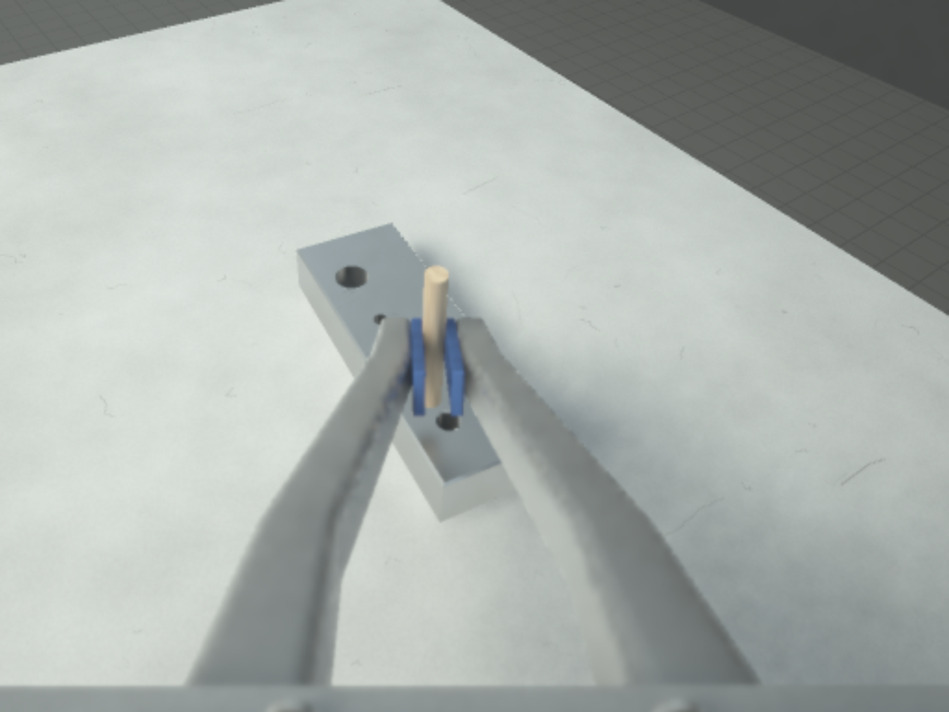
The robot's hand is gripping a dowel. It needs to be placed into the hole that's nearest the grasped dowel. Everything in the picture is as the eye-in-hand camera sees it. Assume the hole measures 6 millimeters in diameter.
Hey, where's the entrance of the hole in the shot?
(448, 420)

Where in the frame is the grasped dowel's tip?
(431, 399)

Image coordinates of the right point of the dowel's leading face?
(441, 400)

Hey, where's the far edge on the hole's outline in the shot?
(449, 411)

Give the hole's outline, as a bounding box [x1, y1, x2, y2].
[436, 411, 460, 430]

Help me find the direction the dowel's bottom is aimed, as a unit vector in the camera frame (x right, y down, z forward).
[-0.01, 0.72, 0.69]

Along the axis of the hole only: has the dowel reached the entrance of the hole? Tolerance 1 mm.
no

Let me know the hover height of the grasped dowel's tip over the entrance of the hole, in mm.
8.4

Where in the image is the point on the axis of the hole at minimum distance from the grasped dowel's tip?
(450, 398)

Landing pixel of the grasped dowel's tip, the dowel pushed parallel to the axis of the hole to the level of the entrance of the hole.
(429, 421)

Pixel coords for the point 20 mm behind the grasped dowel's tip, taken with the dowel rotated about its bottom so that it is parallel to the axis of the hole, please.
(435, 342)

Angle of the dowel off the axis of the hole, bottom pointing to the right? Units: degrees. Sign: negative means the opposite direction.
1

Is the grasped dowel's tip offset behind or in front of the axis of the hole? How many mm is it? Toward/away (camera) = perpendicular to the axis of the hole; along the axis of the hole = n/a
0.8 mm in front

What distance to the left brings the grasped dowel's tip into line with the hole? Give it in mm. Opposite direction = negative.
-4.7

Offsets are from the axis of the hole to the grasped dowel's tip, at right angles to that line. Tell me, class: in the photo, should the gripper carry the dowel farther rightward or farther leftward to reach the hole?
It should carry it farther rightward.

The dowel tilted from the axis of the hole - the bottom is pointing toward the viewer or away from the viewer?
away

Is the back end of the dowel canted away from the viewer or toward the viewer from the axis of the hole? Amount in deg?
2° toward
